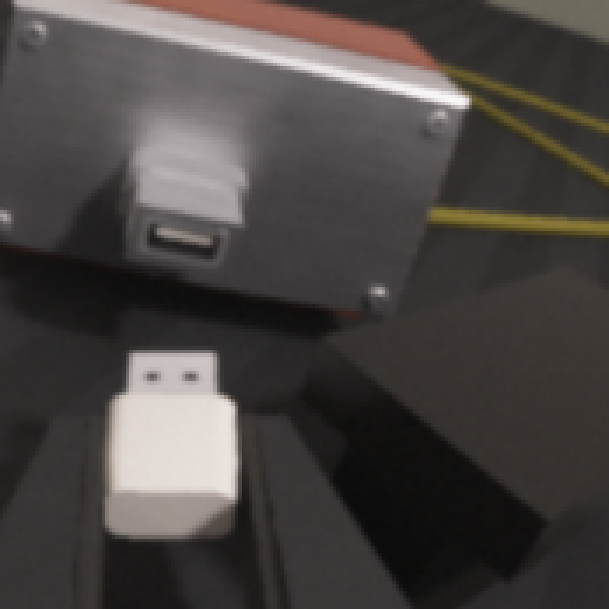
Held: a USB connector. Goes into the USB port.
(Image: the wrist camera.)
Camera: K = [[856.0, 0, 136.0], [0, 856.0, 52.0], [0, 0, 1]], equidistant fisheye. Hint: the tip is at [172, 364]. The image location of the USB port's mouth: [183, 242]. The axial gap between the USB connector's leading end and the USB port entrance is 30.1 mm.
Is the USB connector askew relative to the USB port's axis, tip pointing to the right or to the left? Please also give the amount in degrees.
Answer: 0 deg
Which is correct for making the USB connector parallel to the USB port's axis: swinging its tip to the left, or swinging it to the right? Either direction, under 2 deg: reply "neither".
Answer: neither
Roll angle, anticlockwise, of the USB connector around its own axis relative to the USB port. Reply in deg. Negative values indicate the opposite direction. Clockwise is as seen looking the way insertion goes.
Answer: 12
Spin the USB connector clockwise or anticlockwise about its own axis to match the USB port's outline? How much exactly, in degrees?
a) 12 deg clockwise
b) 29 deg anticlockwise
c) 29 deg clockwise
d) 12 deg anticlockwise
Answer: a
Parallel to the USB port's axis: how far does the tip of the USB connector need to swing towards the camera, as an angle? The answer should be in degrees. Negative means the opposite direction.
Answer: -2
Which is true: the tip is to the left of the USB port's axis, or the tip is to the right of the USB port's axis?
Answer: Left
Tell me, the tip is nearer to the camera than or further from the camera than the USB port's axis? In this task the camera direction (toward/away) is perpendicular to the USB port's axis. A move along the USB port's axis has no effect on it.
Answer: Further
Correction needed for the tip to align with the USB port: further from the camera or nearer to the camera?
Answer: Nearer
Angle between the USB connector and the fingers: 3 deg
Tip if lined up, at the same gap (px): [184, 338]
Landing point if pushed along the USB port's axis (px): [173, 265]
